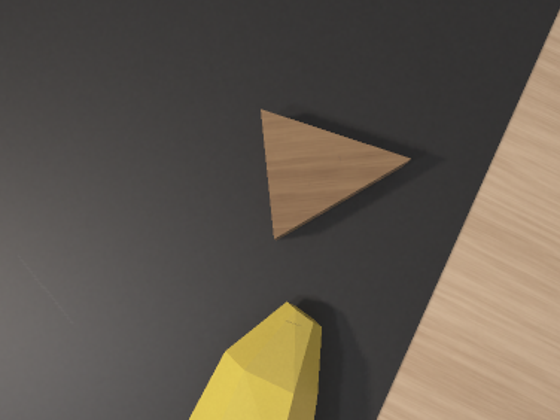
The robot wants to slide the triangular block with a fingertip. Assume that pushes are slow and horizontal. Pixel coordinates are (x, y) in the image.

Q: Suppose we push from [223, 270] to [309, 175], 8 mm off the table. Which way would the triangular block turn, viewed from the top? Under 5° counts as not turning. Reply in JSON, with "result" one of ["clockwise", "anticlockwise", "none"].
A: {"result": "anticlockwise"}
